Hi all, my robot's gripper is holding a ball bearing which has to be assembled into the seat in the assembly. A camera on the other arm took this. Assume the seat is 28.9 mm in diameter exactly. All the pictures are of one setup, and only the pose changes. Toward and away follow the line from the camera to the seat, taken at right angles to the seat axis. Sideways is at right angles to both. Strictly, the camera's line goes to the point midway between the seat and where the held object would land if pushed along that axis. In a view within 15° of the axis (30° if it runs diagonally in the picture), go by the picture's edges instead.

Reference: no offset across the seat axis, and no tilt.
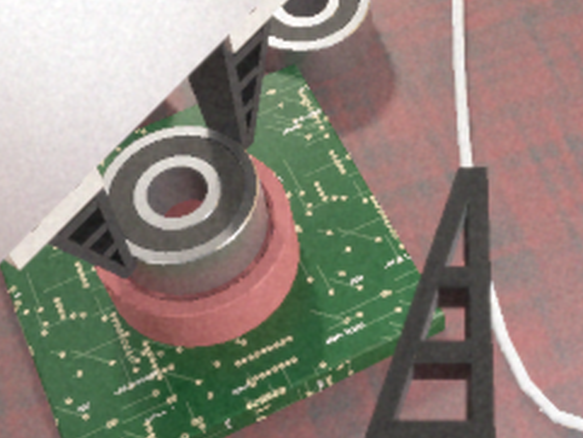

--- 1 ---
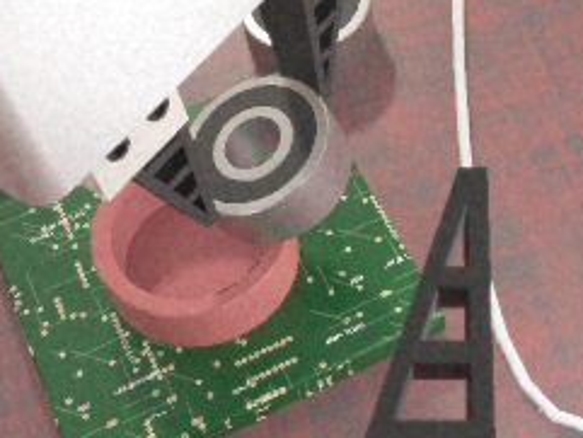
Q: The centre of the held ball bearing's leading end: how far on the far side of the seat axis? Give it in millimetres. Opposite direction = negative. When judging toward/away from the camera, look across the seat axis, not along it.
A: 2.1
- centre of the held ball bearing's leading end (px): (278, 174)
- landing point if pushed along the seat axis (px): (281, 186)
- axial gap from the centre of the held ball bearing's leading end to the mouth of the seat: 4.0 mm

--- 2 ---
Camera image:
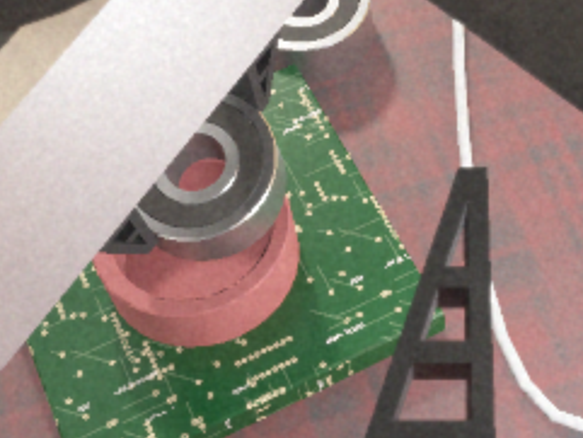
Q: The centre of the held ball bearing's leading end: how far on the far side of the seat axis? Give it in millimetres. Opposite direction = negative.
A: 3.2
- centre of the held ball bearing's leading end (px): (208, 185)
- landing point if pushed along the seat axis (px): (213, 201)
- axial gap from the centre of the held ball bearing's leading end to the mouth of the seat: 5.1 mm

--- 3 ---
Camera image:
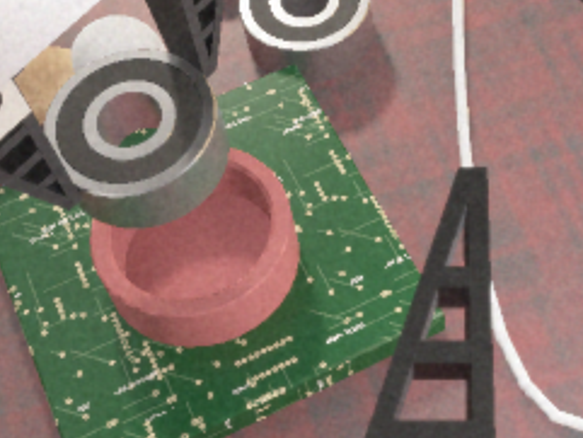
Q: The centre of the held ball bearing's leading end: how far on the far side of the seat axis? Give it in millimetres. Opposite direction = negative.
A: 4.7
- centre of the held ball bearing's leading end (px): (146, 154)
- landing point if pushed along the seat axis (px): (169, 210)
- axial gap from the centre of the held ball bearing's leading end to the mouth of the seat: 17.8 mm

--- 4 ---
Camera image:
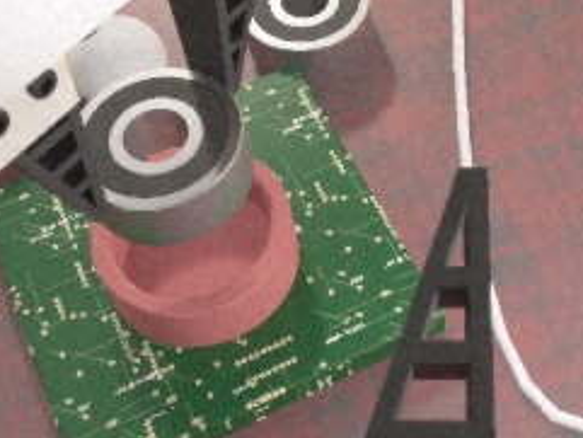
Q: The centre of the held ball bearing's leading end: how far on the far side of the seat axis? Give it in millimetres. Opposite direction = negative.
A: -0.1
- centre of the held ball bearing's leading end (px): (170, 173)
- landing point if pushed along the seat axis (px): (190, 225)
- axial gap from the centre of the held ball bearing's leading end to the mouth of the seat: 16.8 mm

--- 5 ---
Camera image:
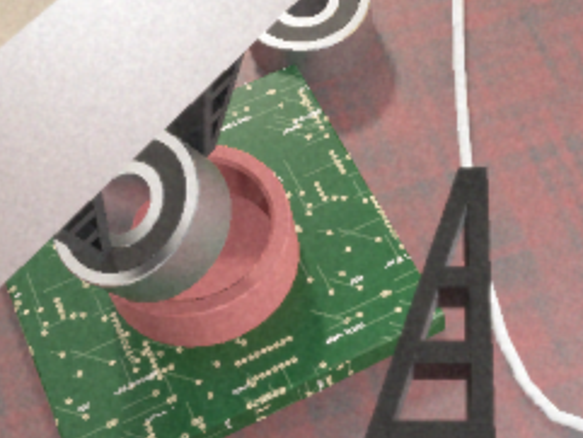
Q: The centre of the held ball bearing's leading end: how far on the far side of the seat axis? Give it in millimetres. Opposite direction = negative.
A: -1.7
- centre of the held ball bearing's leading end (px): (158, 223)
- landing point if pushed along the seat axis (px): (167, 243)
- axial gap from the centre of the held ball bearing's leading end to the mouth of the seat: 6.7 mm

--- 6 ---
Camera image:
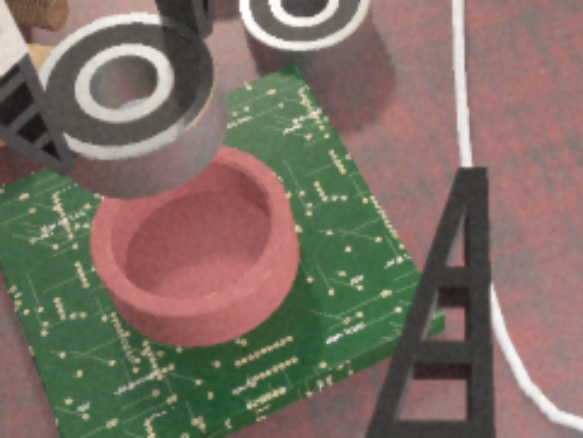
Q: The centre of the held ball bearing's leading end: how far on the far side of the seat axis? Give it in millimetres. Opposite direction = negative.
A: 2.2
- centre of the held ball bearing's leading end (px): (141, 125)
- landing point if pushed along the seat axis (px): (178, 219)
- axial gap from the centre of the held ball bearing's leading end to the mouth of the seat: 28.7 mm

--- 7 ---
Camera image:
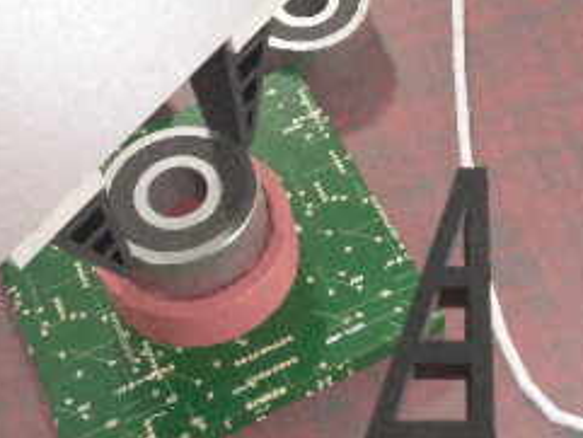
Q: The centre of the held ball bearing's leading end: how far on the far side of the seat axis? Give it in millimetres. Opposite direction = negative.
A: -0.1
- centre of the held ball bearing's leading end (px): (189, 225)
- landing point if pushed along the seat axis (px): (190, 226)
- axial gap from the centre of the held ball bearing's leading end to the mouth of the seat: 0.2 mm
